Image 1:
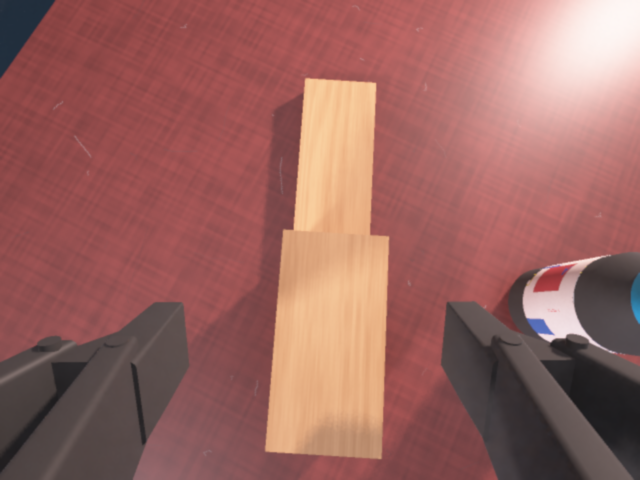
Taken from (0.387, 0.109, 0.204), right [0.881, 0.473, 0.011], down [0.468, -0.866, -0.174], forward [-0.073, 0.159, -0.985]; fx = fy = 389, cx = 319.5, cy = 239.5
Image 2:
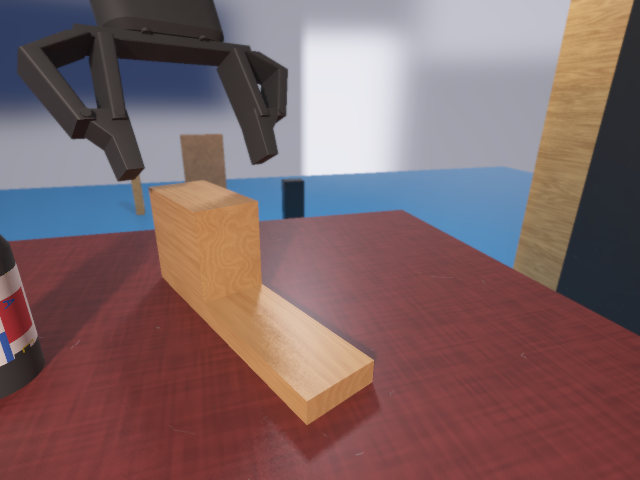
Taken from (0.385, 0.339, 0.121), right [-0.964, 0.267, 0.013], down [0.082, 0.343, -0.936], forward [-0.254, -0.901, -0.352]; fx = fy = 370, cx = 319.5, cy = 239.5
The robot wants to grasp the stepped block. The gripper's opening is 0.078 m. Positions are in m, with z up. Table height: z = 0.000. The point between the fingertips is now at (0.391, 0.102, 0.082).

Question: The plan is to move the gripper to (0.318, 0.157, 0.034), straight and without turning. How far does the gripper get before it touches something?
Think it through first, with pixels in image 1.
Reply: Path of the gripper's tip: (315, 335) to (234, 144)
Height above the table: 0.082 m to 0.034 m
After 0.036 m, a finger hits the stepped block at (388, 248).
Answer: About 0.036 m

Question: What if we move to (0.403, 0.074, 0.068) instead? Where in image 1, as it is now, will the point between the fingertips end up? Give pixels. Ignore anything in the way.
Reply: (306, 429)

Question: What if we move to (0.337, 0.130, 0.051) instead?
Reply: (229, 204)

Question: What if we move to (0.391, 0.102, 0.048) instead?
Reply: (315, 329)

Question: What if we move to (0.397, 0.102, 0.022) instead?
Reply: (326, 332)
